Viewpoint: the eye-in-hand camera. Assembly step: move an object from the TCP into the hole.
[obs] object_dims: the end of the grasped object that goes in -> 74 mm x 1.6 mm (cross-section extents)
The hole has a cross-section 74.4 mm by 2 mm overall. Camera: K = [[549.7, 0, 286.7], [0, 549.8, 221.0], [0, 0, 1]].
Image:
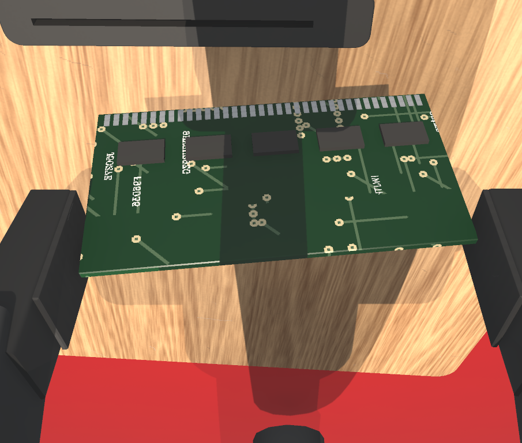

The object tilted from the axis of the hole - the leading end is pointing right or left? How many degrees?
Left, 7°
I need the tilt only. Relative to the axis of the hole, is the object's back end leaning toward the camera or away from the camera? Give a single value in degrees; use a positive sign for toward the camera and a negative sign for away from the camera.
-5
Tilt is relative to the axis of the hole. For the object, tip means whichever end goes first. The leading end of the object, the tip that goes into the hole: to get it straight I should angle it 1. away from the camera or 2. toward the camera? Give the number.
1
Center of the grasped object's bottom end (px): (265, 105)
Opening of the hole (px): (173, 23)
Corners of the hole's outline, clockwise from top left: (35, 18), (309, 20), (308, 27), (37, 25)
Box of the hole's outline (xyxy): [35, 18, 309, 27]
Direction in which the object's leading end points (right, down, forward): [-0.11, -0.81, 0.58]
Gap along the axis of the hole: 34 mm
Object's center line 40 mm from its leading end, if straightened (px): (261, 240)
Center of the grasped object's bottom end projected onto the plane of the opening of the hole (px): (267, 30)
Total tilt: 9°
